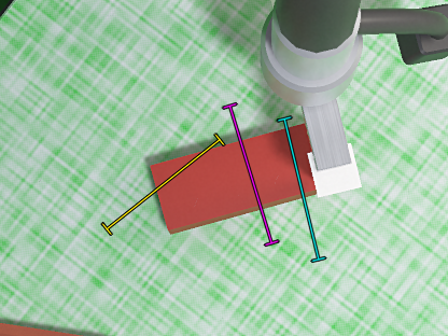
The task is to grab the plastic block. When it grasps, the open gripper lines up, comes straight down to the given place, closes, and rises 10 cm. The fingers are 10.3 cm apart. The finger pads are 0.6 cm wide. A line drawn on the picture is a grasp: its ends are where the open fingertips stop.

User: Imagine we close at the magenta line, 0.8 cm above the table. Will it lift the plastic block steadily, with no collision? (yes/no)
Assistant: yes
